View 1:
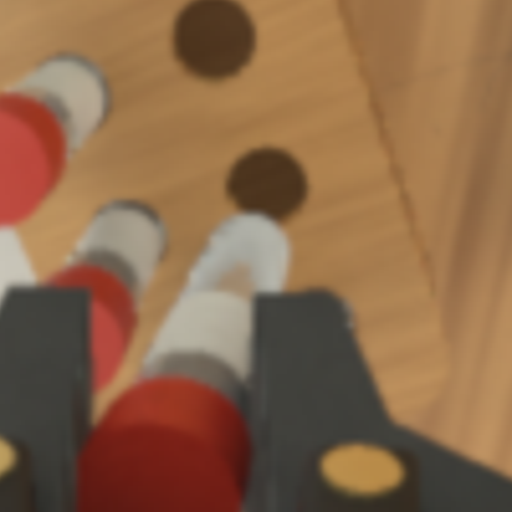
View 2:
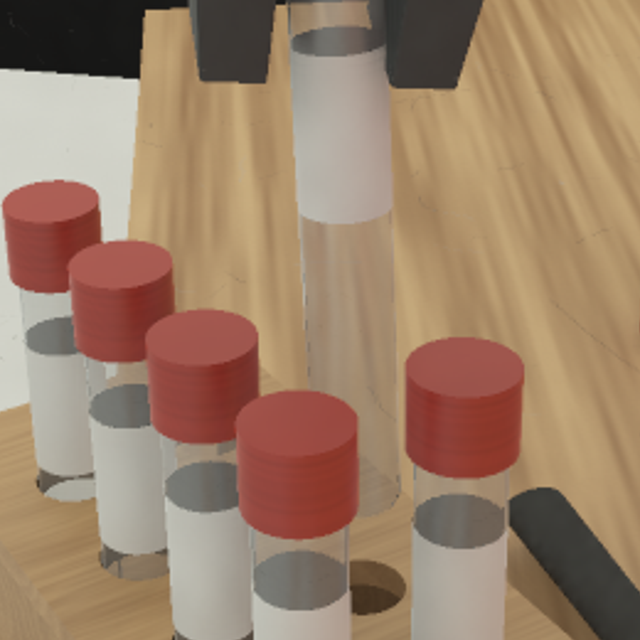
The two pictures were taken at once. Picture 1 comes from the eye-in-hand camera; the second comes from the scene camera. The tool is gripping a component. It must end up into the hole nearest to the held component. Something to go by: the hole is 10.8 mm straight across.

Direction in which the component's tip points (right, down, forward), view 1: [0.16, -0.38, 0.91]
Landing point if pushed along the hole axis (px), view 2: (358,608)
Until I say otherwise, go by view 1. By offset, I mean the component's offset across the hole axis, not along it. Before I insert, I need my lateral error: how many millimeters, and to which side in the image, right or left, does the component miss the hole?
1.1 mm, left
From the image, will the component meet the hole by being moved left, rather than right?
No
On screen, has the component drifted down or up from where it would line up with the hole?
Down
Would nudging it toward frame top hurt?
No
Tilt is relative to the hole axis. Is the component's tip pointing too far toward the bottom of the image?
Yes
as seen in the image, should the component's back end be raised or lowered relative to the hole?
it should be lowered.
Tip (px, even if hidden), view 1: (248,253)
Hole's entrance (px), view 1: (266,188)
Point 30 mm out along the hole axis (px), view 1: (251,255)
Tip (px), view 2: (357,497)
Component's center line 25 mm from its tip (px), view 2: (349,301)
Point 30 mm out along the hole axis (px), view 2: (360,374)
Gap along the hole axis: 16.1 mm
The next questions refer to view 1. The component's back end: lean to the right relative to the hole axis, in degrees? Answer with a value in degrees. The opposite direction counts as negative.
-1.2
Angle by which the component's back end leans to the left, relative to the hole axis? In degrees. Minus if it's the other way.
+1.2
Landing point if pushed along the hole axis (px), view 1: (257,218)
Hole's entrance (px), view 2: (361,586)
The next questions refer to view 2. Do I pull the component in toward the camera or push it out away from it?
Push it out away from the camera, 4.2 mm.
